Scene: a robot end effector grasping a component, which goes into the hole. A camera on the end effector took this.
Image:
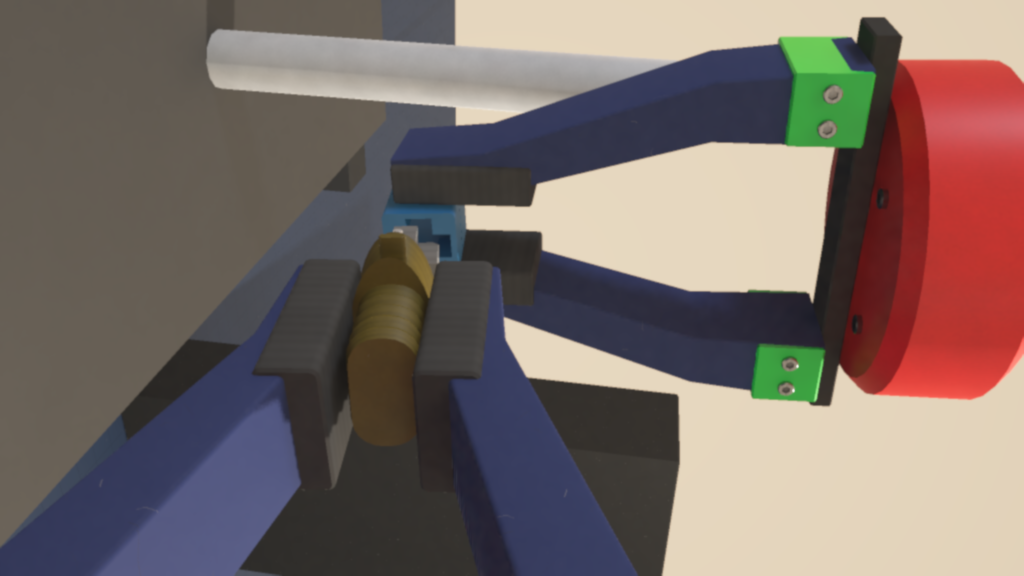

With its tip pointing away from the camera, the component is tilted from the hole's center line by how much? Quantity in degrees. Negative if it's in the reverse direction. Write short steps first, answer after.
Tip at (408, 251)
50 mm back along its center line: (391, 355)
If it were straight, that would be at (370, 385)
The difference has a component of 32.3 px toward the camera
At about 4.49 px/mm, that's 32.3 / 4.49 = 7.2 mm
Its back end leans asin(7.2 / 50) = 8° that way, so its tip points away from the camera
=> 8

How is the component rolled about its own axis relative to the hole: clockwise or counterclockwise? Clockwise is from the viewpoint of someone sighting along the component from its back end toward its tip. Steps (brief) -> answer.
Across its tip, its midline runs from (382, 252) to (433, 251)
Matched to the hole, that would run from (382, 253) to (433, 250)
So it's rolled about 2° clockwise
=> clockwise

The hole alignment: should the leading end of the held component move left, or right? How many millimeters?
right, 2.6 mm

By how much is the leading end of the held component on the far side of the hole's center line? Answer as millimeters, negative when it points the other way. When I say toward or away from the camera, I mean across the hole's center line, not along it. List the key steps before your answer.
Tip at (408, 251), hole at (420, 246)
Gap along the axis ≈ 21.2 mm
Pushed straight in, it lands at (419, 210)
Its miss has a component of 33.8 px toward the camera
Scale that way ≈ 3.51 px/mm
Offset = 33.8 / 3.51 = 9.6 mm
=> -9.6

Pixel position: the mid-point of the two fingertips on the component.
(402, 315)

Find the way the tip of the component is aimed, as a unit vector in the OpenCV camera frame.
[-0.05, -0.41, 0.91]

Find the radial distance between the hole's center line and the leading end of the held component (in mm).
10.0 mm
